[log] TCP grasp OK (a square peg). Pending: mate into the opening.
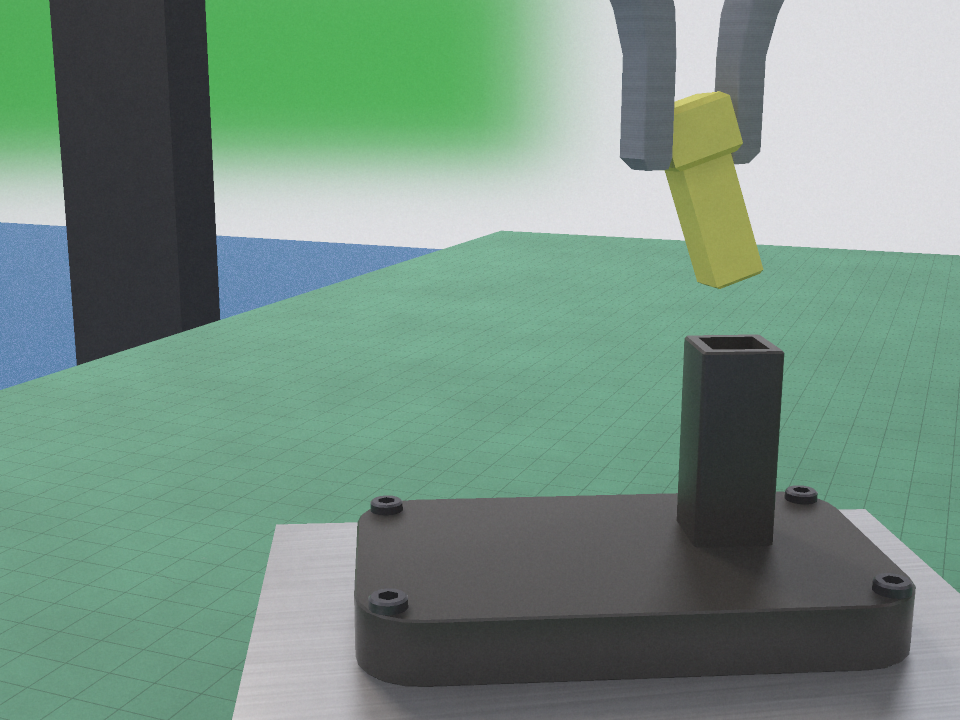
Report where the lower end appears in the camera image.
x=730, y=279
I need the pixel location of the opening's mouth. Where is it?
x=733, y=343
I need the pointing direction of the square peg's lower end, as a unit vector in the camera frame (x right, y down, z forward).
[0.32, 0.92, 0.23]
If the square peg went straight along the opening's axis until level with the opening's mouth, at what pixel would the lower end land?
x=727, y=344
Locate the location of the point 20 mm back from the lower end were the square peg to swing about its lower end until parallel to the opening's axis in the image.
x=736, y=162
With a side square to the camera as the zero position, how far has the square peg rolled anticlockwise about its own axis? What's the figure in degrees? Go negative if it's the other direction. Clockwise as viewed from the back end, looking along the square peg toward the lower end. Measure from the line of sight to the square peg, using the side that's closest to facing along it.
21
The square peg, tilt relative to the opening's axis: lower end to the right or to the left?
Right
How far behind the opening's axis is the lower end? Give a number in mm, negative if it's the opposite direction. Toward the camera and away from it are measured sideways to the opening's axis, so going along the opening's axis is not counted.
-1.4
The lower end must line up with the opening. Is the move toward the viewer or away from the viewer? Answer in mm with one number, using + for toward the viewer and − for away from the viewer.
-1.4
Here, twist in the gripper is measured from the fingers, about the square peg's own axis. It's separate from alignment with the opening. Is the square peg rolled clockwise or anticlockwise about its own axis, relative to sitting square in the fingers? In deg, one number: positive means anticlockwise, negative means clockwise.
-29
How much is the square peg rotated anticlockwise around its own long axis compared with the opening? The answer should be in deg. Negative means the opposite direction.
8
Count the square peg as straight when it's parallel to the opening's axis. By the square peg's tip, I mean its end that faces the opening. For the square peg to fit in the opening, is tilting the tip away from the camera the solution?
No
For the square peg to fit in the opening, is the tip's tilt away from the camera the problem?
Yes
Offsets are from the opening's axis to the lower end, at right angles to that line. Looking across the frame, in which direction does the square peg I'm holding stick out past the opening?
To the left.
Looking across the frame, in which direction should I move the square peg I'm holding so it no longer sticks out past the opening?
To the right.
